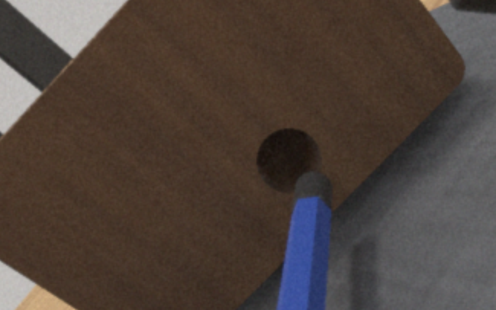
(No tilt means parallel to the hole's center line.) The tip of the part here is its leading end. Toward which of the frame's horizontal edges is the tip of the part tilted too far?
Toward the top edge
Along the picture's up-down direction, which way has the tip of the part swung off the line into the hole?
Upward
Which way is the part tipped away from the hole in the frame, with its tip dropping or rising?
rising
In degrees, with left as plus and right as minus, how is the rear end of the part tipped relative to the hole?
+14°
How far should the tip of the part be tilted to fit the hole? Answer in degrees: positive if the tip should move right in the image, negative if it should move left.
-14°
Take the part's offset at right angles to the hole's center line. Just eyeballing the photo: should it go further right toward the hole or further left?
It should go further left.
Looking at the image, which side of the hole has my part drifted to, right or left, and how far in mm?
Right, 3.0 mm
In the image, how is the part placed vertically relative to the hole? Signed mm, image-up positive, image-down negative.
-2.5 mm
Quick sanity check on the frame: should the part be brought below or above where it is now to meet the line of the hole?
Above
